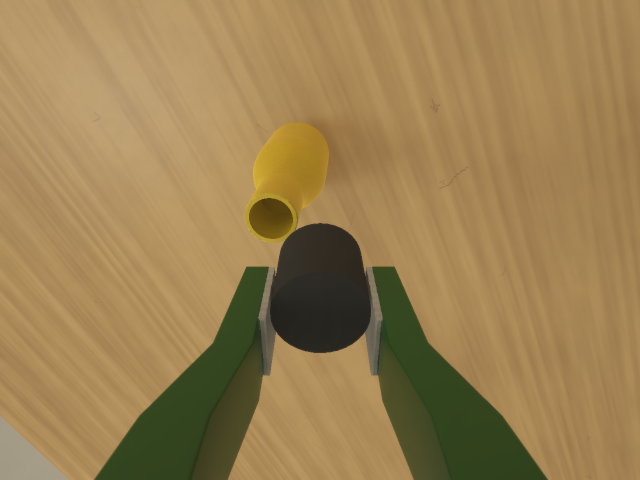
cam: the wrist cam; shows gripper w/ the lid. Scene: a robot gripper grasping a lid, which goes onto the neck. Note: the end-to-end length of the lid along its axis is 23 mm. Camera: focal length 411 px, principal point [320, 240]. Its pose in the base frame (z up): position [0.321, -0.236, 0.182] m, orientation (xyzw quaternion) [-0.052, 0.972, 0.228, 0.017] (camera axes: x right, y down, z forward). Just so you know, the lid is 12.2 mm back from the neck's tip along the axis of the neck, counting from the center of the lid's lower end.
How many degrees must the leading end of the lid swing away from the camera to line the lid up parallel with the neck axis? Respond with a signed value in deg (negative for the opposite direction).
1
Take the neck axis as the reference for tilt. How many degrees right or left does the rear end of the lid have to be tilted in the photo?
4° left.
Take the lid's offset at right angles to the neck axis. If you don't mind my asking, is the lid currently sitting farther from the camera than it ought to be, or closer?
farther
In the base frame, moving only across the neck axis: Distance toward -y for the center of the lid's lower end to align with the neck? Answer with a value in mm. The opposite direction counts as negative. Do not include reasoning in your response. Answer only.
5
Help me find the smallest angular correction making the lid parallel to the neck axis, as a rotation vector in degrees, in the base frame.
[2, 3, 0]
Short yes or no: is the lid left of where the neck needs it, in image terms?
No
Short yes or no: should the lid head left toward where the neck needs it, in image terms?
Yes
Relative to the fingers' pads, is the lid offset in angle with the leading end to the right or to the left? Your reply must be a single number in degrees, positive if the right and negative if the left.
0
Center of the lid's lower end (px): [320, 259]
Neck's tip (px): [270, 219]
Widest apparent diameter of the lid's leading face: 82 px
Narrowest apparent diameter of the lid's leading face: 70 px
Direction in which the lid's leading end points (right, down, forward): [0.00, -0.47, 0.88]
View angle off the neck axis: 25°
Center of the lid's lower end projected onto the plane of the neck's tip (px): [322, 239]
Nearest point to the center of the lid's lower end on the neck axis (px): [263, 237]
